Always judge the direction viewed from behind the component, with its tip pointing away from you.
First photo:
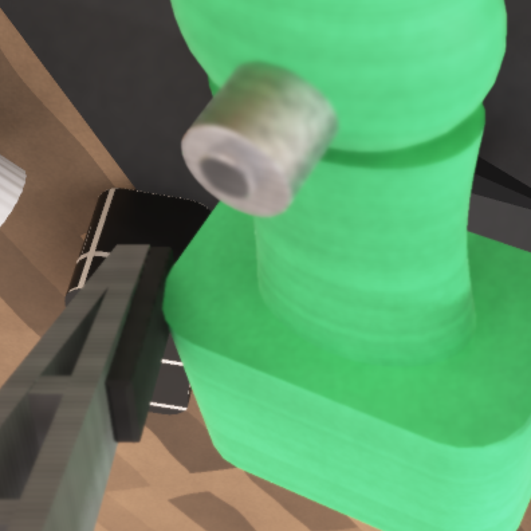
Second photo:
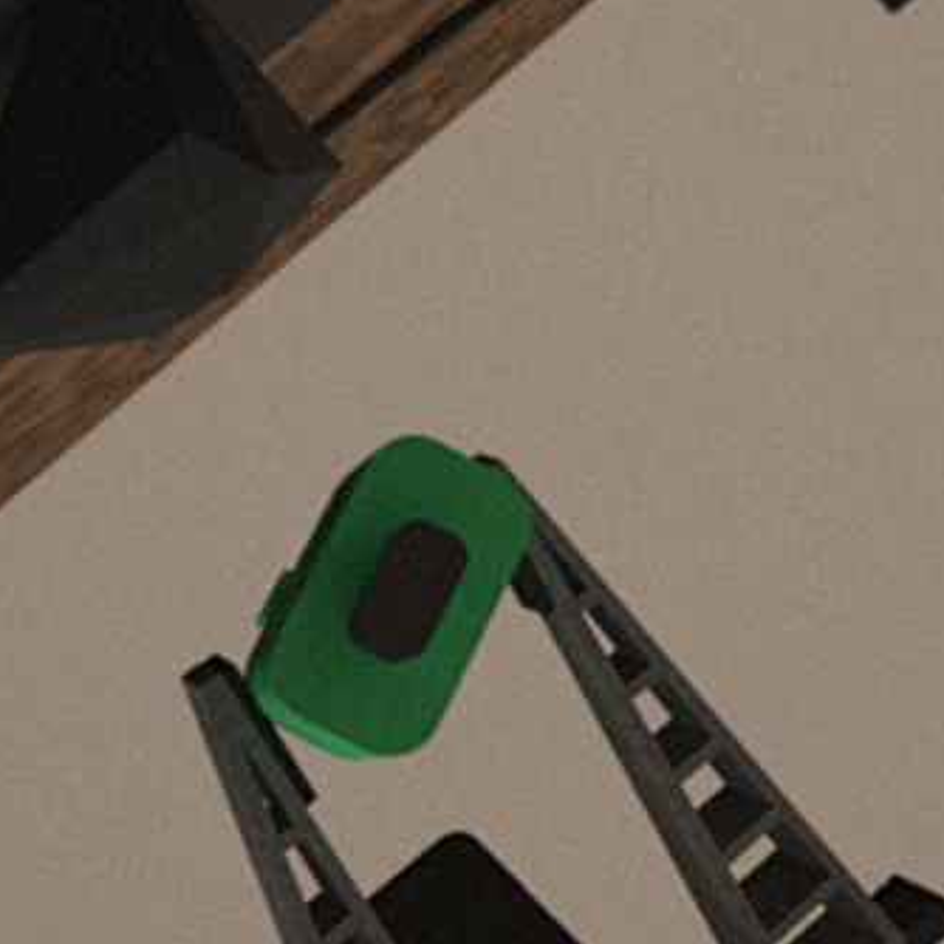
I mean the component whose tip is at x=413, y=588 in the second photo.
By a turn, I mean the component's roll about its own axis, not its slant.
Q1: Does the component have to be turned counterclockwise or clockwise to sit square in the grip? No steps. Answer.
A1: Counterclockwise
